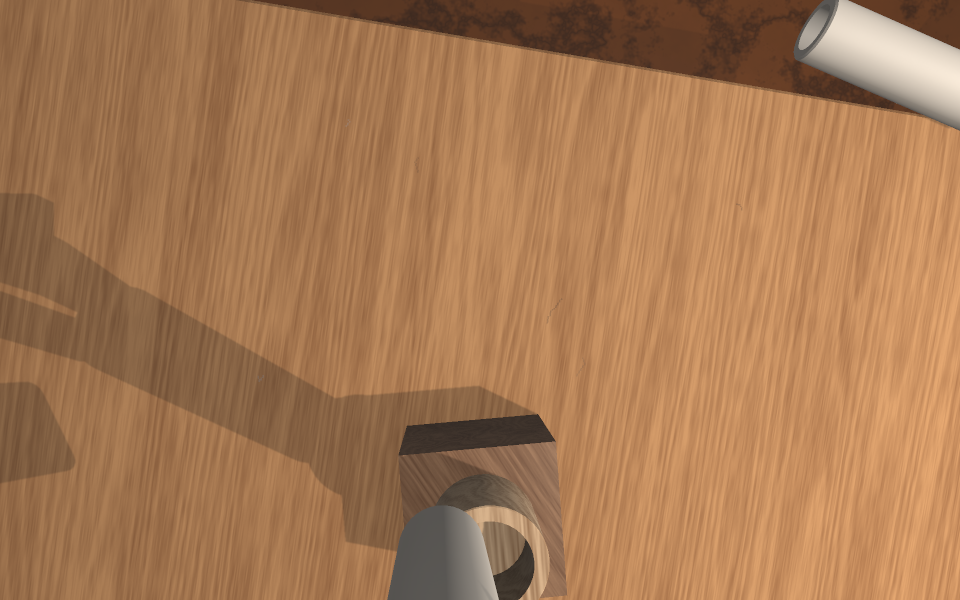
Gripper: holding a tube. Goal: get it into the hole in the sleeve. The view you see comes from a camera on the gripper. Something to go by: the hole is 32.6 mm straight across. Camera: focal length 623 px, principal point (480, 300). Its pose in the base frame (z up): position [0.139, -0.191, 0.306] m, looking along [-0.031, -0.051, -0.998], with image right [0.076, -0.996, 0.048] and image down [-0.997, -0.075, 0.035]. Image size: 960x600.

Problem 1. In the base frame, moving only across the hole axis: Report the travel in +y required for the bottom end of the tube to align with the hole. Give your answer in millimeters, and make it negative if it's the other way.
-17.4

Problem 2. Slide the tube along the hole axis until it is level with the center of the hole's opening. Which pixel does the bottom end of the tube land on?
(441, 547)

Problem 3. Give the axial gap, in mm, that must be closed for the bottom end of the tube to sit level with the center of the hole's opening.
2.0 mm

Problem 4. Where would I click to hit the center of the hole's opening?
(489, 566)

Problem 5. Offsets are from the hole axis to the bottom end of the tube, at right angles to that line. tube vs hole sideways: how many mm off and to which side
16.5 mm, left

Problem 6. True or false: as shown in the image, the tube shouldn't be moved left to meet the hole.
True

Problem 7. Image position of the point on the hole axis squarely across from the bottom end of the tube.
(489, 569)

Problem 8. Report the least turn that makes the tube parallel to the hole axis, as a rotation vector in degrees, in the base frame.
[-1, -7, 0]

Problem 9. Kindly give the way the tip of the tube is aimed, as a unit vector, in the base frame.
[-0.12, 0.01, -0.99]

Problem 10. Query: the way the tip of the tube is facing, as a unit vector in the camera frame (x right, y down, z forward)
[-0.07, 0.09, 0.99]

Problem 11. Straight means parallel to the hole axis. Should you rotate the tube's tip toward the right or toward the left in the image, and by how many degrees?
Toward the right, 2°

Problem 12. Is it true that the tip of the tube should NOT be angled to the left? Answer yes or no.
yes

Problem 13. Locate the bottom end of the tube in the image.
(441, 549)

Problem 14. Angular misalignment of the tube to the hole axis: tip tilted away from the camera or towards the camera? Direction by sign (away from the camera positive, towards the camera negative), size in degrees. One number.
7

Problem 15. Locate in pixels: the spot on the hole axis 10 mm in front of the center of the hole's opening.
(490, 580)

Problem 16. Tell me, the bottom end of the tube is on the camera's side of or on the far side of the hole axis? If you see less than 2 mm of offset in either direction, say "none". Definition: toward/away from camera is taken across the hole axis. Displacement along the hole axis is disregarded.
Camera's side

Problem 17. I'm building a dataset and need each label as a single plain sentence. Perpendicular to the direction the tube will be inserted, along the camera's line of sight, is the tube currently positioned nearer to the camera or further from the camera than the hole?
It is positioned nearer to the camera.
